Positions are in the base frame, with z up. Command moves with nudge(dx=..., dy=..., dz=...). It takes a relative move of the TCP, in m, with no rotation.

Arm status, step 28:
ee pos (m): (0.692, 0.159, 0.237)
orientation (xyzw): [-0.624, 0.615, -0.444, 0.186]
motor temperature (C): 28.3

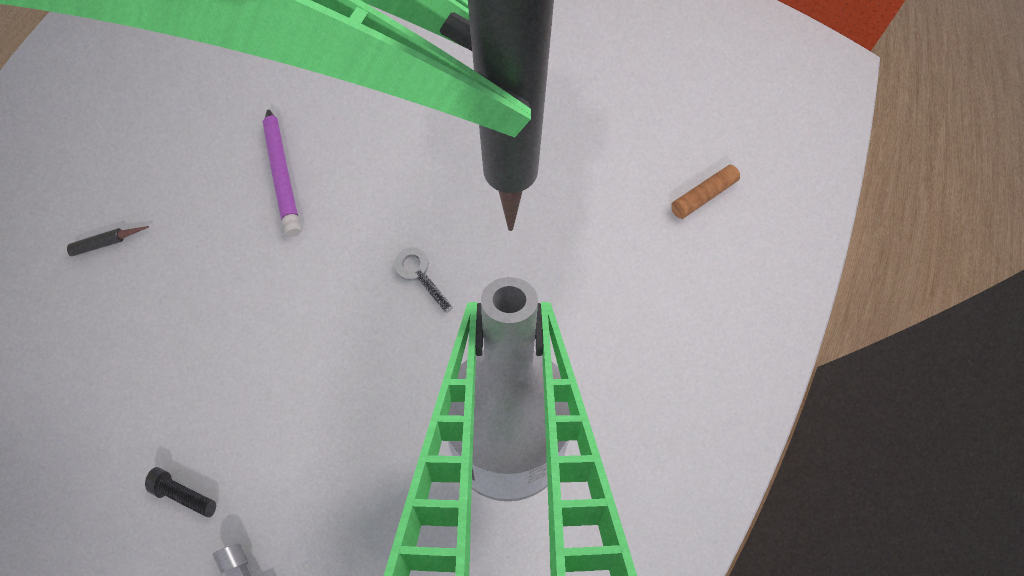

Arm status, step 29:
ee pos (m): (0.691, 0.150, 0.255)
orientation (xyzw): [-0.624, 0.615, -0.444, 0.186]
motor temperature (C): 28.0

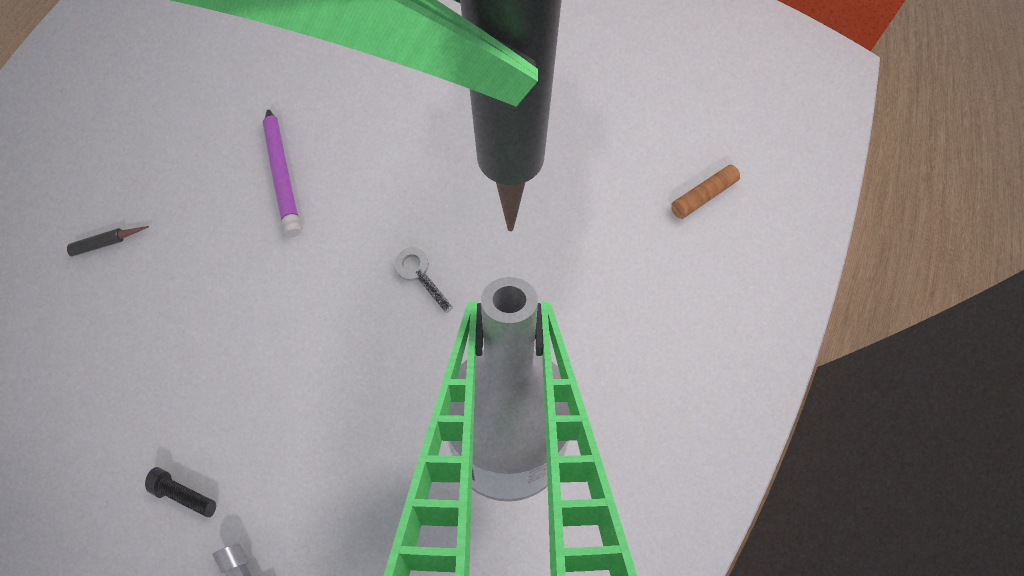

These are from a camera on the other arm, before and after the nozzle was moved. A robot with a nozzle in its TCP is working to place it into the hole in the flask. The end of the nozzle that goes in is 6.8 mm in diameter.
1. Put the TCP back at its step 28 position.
nudge(dx=0.001, dy=0.009, dz=-0.018)
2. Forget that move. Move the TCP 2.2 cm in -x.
nudge(dx=-0.022, dy=0.000, dz=0.000)
